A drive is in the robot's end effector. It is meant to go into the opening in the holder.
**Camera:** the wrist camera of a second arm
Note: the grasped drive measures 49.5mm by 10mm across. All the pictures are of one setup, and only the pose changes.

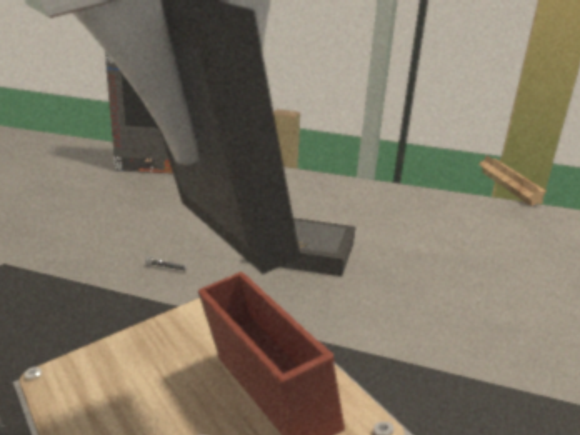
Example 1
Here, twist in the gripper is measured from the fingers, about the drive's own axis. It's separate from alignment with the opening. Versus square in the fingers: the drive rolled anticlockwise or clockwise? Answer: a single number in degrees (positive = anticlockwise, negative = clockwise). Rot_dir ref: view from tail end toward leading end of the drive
0
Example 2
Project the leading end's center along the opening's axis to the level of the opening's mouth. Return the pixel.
[258, 319]
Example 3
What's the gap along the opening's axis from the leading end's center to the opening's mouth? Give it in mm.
27 mm

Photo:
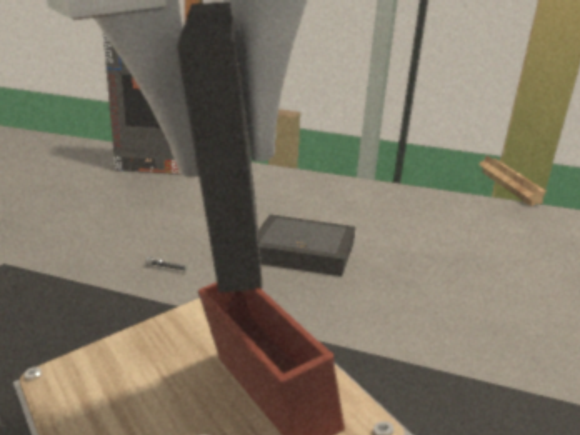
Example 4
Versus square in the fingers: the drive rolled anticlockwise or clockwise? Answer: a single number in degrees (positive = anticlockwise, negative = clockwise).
-24
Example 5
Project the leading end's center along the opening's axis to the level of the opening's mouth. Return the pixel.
[258, 319]
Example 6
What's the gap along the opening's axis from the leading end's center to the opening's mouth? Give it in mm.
23 mm

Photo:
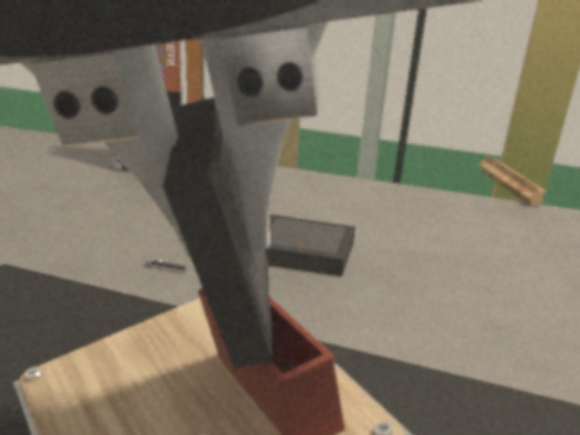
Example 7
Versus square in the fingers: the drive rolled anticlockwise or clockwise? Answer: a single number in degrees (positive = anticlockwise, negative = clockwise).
6
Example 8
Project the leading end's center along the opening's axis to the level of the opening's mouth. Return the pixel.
[253, 313]
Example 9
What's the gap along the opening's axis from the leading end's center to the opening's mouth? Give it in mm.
1 mm

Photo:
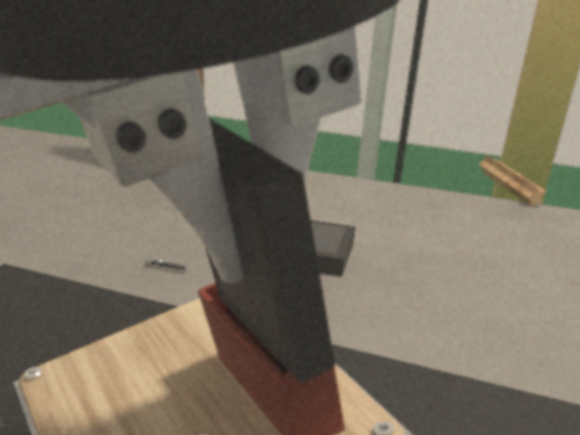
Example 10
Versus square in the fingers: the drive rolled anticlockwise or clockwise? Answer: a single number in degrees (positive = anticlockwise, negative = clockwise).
0
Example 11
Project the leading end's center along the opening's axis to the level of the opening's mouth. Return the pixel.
[272, 330]
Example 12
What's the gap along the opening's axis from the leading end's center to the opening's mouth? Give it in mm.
0 mm

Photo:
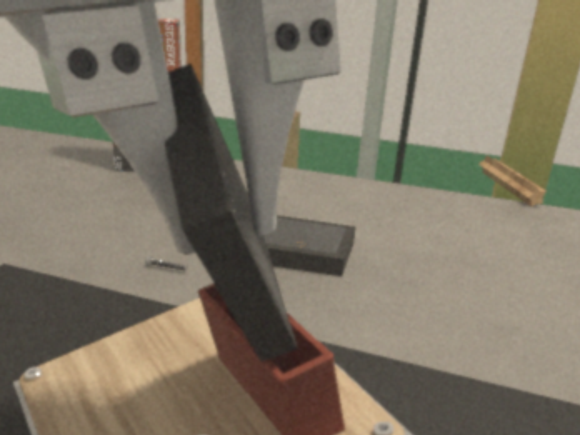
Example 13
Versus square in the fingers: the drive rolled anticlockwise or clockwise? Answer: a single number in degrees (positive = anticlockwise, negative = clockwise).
-15
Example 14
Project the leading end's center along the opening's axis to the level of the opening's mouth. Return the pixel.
[265, 309]
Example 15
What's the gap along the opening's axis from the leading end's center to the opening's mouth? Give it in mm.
8 mm

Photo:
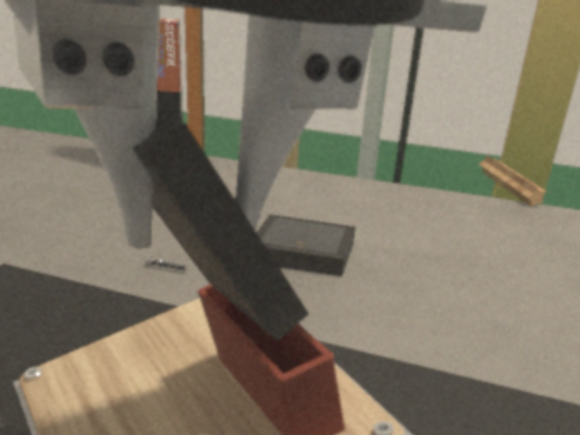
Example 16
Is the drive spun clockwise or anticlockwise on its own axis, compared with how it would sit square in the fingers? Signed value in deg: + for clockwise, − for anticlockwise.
6
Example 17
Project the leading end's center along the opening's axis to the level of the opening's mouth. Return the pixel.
[261, 326]
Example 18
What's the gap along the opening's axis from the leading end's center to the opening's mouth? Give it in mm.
9 mm
